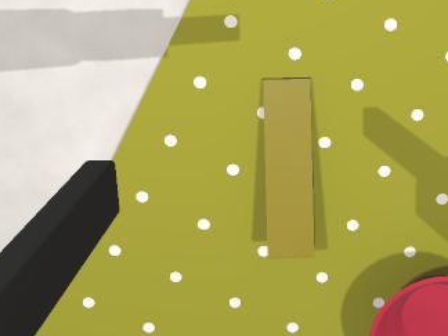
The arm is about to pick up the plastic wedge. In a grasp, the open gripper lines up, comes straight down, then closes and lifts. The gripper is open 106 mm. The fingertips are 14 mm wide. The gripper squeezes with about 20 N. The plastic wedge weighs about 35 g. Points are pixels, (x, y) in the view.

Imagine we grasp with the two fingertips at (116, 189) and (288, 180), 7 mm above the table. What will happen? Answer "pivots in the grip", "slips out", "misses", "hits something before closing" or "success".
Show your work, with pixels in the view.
Way in: a finger hits the plastic wedge at (289, 197).
Answer: hits something before closing
